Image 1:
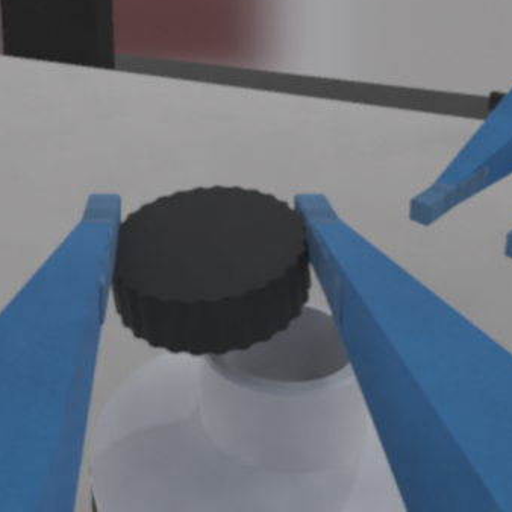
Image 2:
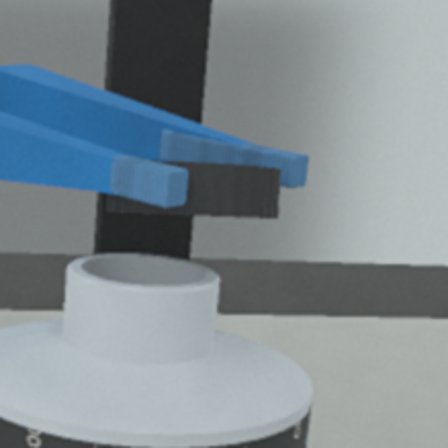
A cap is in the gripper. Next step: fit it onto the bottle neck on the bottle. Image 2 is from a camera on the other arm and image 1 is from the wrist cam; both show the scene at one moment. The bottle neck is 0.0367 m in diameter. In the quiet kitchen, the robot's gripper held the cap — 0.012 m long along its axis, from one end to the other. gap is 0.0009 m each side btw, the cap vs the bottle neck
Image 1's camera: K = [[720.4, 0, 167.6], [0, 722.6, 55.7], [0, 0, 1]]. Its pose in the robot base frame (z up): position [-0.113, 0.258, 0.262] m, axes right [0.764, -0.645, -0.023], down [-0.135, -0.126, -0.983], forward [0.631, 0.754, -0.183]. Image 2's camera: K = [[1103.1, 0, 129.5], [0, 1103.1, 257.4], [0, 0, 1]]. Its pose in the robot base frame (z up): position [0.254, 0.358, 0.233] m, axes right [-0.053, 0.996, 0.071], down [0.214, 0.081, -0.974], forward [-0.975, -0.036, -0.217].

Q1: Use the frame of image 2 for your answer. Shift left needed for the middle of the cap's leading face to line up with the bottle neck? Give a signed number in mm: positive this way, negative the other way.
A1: 10.8

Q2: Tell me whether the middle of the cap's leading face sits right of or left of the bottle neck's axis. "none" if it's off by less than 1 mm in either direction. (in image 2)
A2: right

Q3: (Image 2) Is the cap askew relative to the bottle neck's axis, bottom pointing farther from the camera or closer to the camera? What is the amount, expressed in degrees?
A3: 10 degrees closer

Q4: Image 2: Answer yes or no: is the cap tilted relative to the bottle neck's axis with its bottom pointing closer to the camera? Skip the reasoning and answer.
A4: yes

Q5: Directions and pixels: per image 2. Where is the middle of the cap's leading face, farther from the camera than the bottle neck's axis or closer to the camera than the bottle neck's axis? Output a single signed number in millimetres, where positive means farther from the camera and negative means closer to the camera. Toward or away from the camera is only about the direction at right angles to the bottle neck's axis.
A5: 11.0

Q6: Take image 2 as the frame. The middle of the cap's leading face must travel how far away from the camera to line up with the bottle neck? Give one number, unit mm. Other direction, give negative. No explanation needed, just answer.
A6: -11.0

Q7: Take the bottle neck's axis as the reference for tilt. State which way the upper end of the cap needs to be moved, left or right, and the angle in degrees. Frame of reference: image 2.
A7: Right, 2 degrees

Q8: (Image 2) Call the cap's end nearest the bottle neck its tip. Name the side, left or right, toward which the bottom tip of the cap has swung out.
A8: right

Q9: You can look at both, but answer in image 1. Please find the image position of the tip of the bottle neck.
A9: [283, 338]

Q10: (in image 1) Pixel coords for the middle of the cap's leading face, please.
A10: [211, 285]

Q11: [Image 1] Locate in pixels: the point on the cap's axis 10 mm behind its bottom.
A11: [206, 245]

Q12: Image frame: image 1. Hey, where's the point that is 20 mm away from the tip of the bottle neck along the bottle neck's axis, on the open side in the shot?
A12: [284, 252]

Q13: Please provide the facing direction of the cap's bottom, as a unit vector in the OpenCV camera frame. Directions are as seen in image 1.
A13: [0.13, 0.94, 0.32]

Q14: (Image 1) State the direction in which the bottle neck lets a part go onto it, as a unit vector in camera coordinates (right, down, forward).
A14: [0.02, 0.98, 0.18]

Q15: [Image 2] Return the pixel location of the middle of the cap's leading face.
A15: [192, 215]

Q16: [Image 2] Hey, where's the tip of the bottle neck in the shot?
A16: [143, 270]

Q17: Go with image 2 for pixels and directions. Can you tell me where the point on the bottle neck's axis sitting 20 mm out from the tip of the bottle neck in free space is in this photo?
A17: [149, 187]

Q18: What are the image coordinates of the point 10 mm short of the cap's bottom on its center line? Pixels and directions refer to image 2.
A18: [194, 174]

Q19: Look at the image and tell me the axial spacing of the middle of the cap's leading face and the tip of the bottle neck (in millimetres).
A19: 12.3

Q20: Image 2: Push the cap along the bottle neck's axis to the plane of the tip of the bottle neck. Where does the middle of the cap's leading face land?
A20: [188, 263]

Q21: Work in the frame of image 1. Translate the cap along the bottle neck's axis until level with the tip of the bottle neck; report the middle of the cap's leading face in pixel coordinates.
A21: [212, 337]

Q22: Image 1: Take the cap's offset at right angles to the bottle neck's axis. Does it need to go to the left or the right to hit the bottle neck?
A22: right
